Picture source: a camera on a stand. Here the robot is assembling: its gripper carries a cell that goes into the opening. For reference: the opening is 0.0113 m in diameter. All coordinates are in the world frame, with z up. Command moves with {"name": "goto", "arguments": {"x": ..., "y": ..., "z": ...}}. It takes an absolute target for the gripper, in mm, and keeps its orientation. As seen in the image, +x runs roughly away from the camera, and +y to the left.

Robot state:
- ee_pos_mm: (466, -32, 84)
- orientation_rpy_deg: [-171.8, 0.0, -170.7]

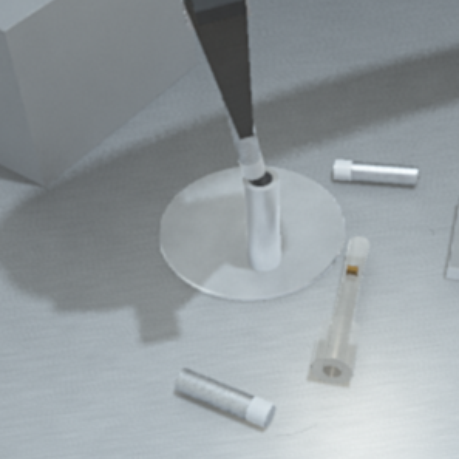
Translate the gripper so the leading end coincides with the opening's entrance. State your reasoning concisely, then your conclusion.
Now at (466, -32, 84)
Move by (-3, -3, -1)
x: 466 - 3 = 463
y: -32 - 3 = -35
z: 84 - 1 = 83
Final answer: {"name": "goto", "arguments": {"x": 463, "y": -35, "z": 83}}
